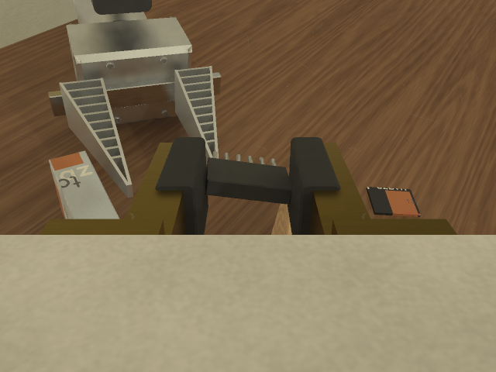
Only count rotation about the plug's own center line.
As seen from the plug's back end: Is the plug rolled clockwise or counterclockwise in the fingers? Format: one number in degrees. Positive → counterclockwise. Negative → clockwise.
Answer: -9.6

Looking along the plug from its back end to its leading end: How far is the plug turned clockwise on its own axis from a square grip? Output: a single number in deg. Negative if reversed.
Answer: 9.6
